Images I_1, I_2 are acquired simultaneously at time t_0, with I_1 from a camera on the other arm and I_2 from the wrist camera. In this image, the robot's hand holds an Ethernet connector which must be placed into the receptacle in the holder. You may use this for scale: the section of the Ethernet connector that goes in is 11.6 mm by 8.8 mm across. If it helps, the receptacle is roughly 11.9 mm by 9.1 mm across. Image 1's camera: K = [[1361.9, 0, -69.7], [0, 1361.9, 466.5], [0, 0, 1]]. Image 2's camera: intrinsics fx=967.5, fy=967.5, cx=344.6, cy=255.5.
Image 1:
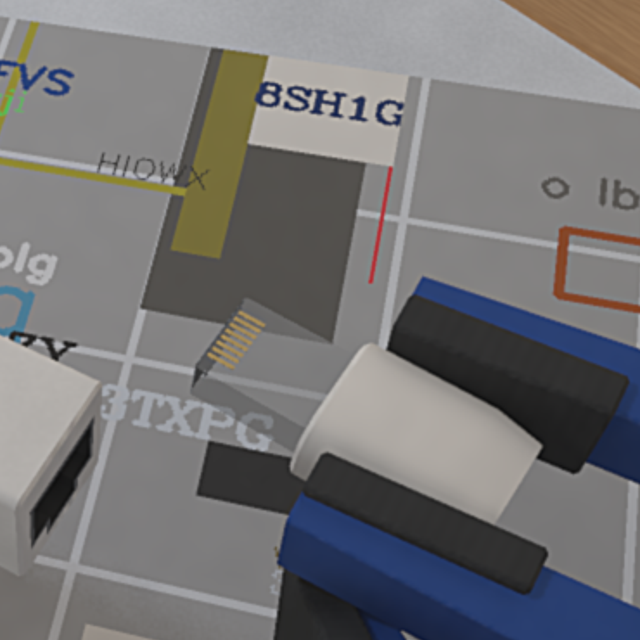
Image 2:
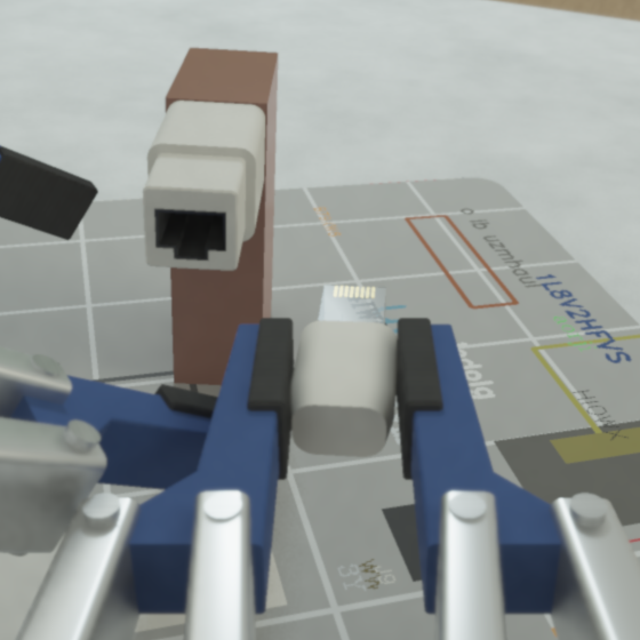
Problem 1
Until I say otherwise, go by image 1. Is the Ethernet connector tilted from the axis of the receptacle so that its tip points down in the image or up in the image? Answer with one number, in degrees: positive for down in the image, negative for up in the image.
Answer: -5
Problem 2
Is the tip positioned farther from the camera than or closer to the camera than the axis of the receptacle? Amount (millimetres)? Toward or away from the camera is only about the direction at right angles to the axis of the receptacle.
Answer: farther, 25.7 mm
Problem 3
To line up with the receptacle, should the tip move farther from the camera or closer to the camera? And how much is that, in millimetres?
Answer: closer, 25.7 mm
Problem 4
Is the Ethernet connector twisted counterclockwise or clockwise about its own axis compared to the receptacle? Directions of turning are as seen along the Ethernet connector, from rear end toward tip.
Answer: counterclockwise
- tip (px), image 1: (216, 345)
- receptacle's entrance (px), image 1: (62, 482)
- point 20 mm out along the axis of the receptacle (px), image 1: (234, 569)
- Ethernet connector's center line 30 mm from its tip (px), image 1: (444, 470)
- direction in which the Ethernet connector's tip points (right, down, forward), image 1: [-0.80, -0.51, 0.32]
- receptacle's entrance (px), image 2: (190, 230)
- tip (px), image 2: (355, 300)
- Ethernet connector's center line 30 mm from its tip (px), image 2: (342, 401)
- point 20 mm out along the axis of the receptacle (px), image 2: (173, 284)
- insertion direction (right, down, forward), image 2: [0.00, -0.48, 0.88]
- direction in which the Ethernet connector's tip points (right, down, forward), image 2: [0.08, -0.51, 0.86]
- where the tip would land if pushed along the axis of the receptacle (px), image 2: (355, 290)
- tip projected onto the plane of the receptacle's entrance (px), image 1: (190, 333)
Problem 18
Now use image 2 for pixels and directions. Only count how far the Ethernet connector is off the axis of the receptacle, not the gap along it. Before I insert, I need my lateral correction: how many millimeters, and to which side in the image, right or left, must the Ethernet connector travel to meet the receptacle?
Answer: 32.4 mm, left
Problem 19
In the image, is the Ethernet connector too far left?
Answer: No
